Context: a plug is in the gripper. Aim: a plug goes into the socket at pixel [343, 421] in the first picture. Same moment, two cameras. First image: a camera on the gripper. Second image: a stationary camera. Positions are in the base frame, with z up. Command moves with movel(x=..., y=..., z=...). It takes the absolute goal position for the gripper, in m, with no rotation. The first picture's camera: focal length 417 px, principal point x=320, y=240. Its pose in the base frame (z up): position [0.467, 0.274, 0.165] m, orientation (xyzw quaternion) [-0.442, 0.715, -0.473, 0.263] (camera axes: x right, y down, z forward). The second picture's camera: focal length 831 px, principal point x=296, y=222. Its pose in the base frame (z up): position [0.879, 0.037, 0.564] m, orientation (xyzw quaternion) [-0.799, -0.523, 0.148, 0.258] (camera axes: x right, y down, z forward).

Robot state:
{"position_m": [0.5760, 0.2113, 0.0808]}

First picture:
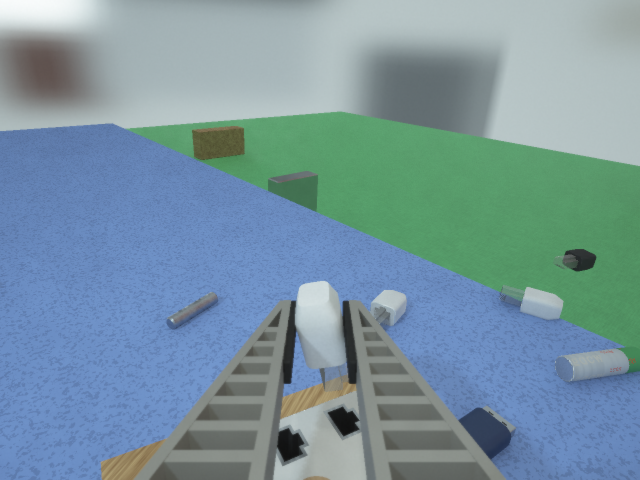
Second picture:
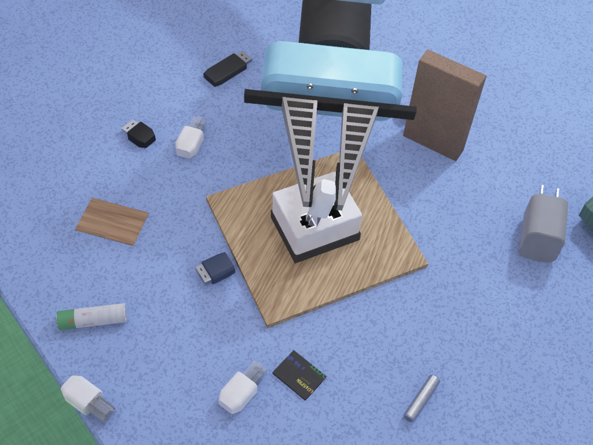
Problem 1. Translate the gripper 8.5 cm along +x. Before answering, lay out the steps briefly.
Now at [0.5760, 0.2113, 0.0808]
Move by [0.0850, 0.0000, 0.0000]
x: 0.5760 + 0.0850 = 0.6610
y: 0.2113 + 0.0000 = 0.2113
z: 0.0808 + 0.0000 = 0.0808
Answer: movel(x=0.6610, y=0.2113, z=0.0808)
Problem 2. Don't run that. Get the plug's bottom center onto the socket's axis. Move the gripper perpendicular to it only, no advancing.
movel(x=0.5674, y=0.2114, z=0.0808)
